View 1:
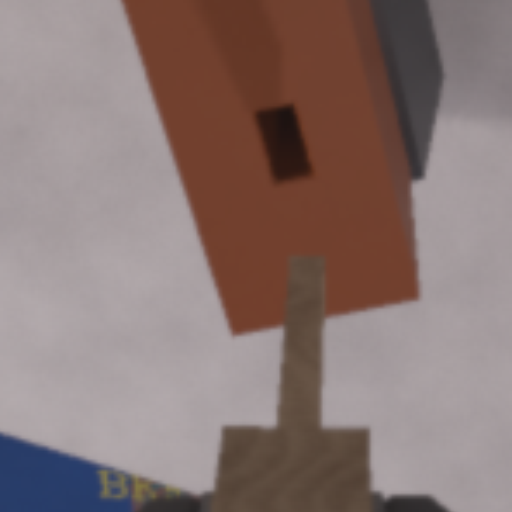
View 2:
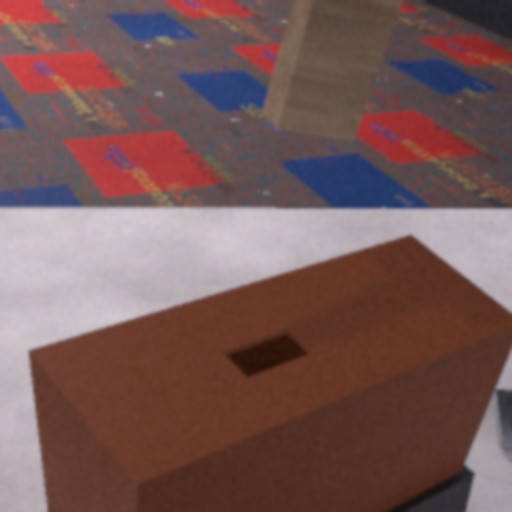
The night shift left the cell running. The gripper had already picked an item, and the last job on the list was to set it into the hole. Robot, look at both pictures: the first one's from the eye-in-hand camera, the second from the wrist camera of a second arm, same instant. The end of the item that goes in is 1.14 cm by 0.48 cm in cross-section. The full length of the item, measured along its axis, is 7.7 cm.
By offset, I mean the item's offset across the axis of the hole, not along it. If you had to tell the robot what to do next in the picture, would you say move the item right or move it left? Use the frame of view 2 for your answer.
I'd say move it left.
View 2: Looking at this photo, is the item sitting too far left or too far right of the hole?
It's sitting too far right.
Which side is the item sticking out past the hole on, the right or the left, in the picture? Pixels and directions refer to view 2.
right
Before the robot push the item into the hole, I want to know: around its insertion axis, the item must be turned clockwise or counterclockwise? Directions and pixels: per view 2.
Counterclockwise
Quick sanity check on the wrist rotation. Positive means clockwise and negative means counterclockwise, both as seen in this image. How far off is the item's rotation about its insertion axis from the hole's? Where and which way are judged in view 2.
14°
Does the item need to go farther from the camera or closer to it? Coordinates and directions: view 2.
Farther from the camera, by 4 mm.
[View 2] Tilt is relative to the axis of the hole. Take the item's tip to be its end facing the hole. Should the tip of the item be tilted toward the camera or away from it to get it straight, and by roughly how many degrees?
Away from the camera, 6°
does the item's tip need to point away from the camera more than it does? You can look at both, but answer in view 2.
yes
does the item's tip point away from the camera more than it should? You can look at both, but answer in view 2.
no
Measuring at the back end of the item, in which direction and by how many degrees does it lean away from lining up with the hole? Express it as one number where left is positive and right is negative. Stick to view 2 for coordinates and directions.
-9°
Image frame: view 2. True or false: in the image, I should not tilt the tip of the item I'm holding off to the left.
True
